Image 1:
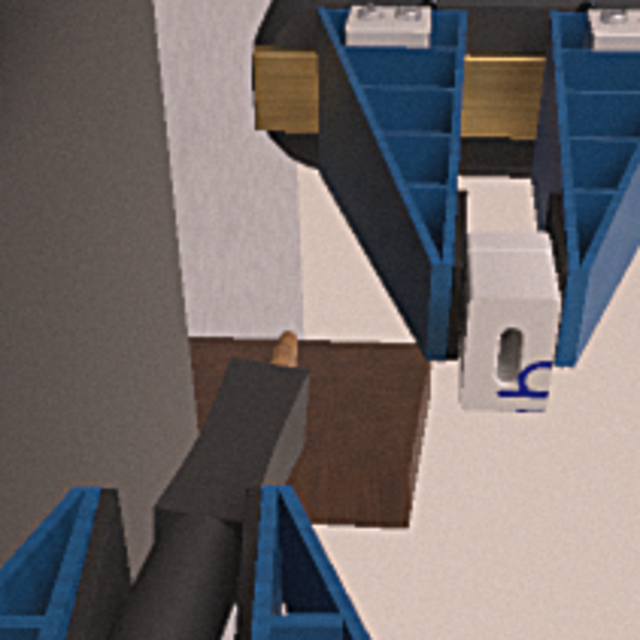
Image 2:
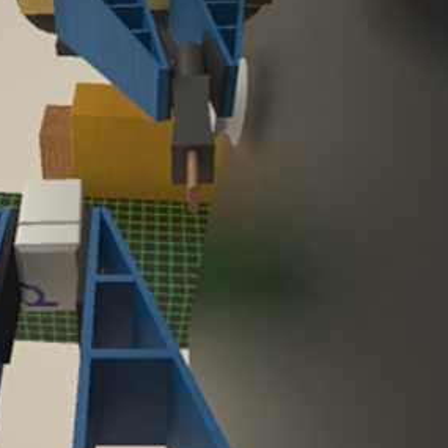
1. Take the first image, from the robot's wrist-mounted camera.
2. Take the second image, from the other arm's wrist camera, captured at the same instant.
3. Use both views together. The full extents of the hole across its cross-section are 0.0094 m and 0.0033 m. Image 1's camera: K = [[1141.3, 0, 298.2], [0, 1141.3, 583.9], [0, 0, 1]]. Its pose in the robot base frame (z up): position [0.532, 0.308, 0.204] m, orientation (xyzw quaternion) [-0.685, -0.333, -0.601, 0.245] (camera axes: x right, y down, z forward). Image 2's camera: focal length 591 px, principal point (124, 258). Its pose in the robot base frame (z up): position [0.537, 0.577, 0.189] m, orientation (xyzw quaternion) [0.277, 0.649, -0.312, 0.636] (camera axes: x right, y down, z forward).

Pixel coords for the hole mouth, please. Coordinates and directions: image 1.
(509, 357)

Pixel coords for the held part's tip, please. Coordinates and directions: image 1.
(287, 356)

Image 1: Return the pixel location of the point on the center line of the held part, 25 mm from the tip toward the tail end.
(251, 440)

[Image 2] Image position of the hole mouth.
(56, 213)

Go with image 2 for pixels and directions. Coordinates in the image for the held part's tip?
(193, 199)

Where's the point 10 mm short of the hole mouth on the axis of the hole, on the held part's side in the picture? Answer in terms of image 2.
(58, 190)

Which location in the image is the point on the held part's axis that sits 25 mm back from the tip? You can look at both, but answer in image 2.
(192, 142)

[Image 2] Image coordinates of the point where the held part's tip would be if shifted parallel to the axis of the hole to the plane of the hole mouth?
(195, 207)

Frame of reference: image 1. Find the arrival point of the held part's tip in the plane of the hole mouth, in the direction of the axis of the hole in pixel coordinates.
(289, 345)

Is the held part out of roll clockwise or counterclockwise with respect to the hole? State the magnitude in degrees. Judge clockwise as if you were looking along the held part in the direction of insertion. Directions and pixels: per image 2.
4 degrees clockwise

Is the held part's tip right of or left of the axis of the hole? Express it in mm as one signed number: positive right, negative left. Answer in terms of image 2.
+33.4

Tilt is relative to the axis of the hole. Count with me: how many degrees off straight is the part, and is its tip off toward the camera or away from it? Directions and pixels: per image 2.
3 degrees, away from the camera.

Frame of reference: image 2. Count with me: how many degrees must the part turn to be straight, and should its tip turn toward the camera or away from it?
3 degrees, toward the camera.
